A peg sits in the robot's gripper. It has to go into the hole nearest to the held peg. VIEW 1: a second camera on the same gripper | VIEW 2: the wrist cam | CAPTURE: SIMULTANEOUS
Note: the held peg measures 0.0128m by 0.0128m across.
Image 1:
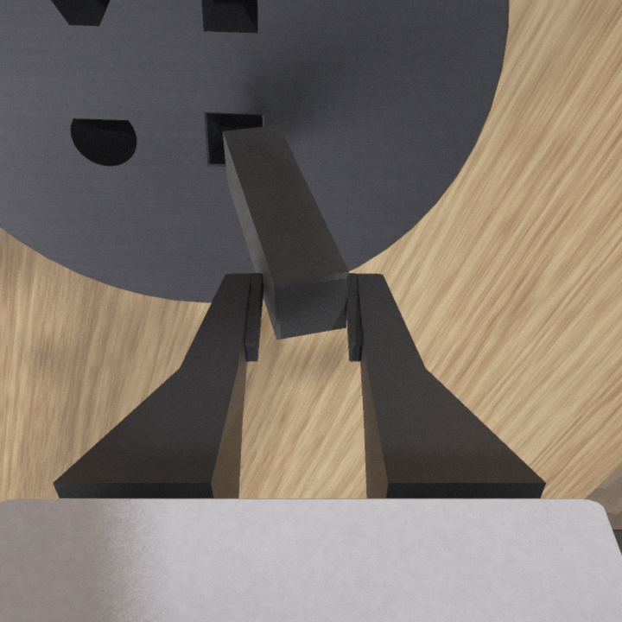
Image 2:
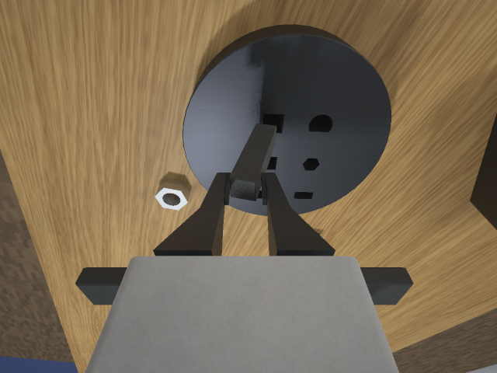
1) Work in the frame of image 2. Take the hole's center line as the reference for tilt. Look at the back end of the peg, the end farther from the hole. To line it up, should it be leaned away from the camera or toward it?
Away

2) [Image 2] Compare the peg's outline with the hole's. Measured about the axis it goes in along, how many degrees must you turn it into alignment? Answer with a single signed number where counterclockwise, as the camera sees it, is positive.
-2.0 degrees

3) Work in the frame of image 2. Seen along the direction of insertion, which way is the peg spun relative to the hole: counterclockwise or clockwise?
It's spun counterclockwise.

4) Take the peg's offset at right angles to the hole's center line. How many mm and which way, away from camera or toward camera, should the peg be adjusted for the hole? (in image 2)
0.8 mm toward the camera.

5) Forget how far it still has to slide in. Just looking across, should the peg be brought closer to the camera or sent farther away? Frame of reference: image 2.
closer

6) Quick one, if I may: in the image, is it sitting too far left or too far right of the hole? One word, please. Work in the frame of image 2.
left

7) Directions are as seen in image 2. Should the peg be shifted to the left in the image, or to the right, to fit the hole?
It should be shifted to the right.

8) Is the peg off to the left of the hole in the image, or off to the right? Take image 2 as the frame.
It's off to the left.

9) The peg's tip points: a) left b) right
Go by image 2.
b
